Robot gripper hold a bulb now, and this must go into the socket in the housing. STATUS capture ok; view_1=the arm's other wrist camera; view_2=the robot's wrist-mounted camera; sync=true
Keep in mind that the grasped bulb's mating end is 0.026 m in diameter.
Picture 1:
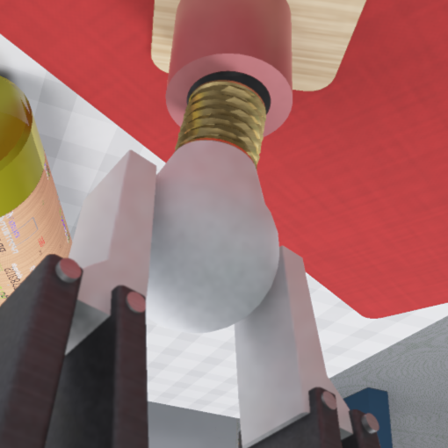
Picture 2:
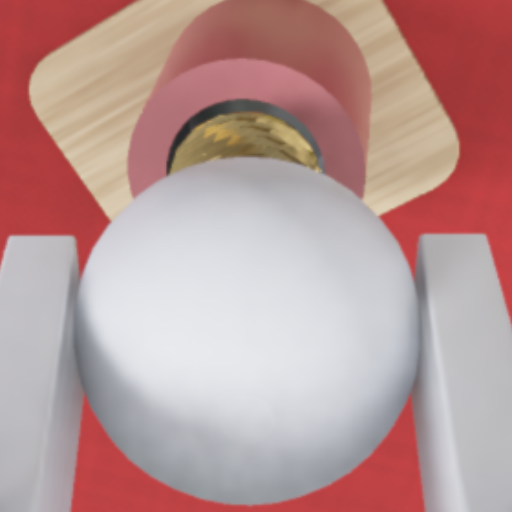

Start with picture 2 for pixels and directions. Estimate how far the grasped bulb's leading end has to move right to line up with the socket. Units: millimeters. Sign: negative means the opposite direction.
-0.4
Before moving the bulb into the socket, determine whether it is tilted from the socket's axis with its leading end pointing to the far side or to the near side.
far side
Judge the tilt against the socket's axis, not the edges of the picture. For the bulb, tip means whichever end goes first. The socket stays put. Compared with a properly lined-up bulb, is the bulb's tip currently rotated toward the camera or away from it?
The tip is rotated 4° away from the camera.
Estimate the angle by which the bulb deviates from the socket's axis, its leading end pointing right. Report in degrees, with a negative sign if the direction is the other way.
-5
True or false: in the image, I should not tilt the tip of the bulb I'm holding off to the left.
True
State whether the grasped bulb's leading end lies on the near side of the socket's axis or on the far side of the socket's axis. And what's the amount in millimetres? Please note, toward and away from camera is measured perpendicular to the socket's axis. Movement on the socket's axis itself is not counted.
0.1 mm to the near side
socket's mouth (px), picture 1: (228, 102)
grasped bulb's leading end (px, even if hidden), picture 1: (227, 108)
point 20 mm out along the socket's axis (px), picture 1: (225, 150)
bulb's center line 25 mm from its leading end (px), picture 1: (214, 167)
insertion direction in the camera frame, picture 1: [0.08, -0.85, 0.51]
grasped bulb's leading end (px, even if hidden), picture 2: (246, 181)
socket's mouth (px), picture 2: (245, 174)
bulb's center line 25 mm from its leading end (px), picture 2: (246, 240)
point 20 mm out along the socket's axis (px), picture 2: (231, 225)
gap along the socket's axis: 2.8 mm
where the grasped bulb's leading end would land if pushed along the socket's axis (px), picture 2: (247, 174)
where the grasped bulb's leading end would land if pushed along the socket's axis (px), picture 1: (227, 101)
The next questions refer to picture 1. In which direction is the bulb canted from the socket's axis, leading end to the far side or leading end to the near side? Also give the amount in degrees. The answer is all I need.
2 degrees to the far side
